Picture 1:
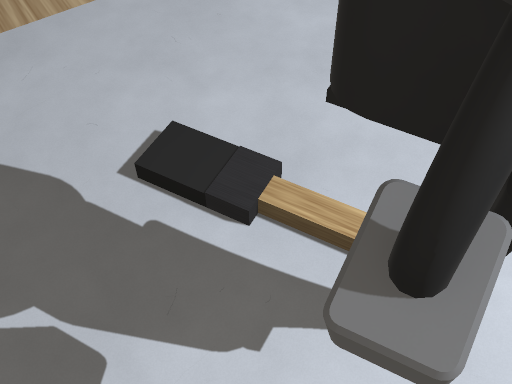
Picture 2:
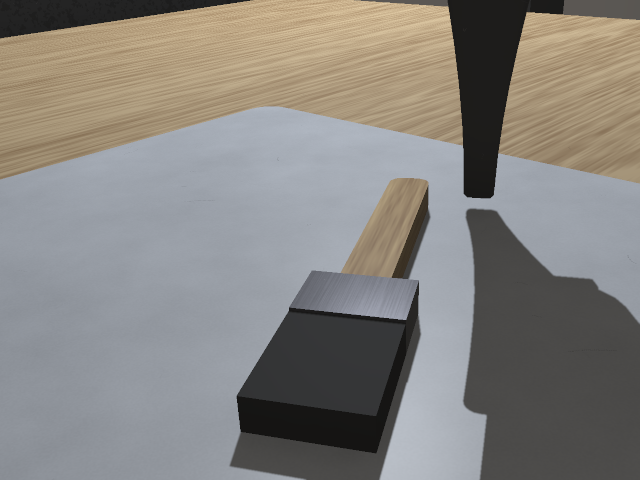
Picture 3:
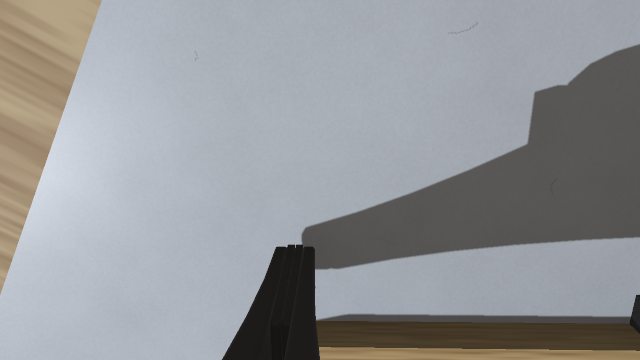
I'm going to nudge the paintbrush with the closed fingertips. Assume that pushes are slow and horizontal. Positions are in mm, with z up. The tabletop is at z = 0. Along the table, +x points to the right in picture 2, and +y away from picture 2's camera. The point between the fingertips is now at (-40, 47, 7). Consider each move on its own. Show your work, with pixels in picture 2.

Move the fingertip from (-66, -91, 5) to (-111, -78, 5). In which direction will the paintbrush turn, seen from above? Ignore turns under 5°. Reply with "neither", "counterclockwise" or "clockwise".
Center of mass: (365, 290)
Path: (486, 381) to (326, 361)
Looking along the push, its line passes 42 mm left of the center of mass.
Pushing on the left turns it clockwise.
Answer: clockwise

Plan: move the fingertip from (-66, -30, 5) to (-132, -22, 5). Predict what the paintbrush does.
Center of mass: (365, 290)
Path: (450, 279) to (267, 276)
Looking along the push, its line passes 12 mm right of the center of mass.
Pushing on the right turns it counterclockwise.
Answer: It slides, and turns counterclockwise by about 40° (seen from above).
